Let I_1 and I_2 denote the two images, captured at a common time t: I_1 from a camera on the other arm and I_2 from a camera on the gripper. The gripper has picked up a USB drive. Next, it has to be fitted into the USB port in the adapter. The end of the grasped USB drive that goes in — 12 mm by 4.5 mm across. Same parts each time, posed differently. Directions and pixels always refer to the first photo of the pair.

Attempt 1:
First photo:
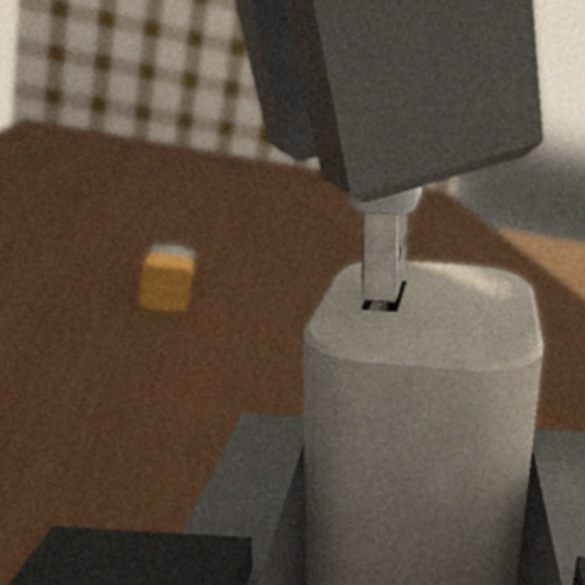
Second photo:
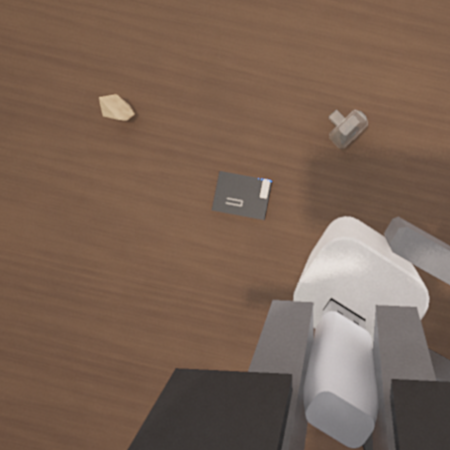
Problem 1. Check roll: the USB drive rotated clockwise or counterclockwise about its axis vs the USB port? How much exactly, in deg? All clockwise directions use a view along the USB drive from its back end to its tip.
0°

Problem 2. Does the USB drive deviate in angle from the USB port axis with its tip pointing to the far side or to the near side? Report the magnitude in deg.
0°

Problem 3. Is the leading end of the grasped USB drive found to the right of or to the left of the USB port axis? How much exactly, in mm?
0 mm

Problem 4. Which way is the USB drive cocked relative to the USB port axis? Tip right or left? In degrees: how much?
0°

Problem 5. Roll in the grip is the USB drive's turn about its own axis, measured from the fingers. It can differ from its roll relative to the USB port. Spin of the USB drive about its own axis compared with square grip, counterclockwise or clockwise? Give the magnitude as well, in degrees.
31° clockwise

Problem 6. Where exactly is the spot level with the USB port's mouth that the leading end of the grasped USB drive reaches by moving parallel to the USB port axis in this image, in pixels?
(384, 294)

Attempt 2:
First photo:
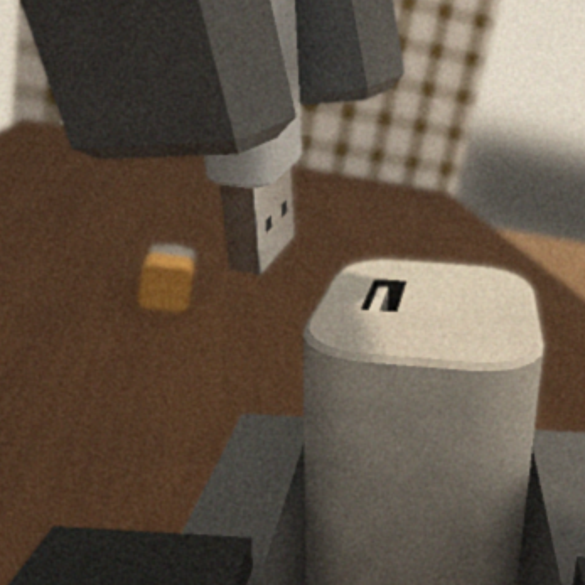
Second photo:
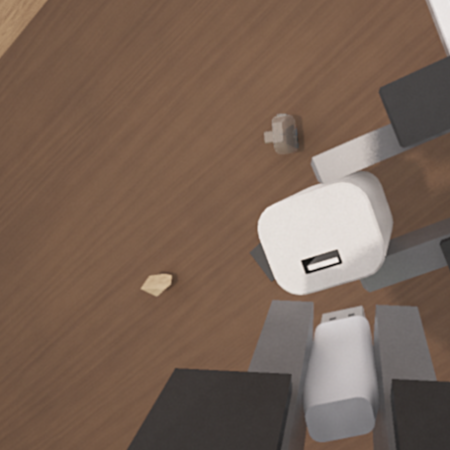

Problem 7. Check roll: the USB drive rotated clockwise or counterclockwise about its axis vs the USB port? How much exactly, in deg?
7° clockwise

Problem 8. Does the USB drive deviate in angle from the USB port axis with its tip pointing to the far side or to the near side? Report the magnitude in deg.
9° to the far side

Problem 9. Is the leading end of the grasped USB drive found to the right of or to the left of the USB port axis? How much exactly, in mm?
16 mm left

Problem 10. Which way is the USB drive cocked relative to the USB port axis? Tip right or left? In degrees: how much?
2° right

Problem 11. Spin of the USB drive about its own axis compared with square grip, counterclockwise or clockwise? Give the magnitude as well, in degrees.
15° counterclockwise

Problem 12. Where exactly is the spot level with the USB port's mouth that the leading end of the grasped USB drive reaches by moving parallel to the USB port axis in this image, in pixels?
(264, 291)
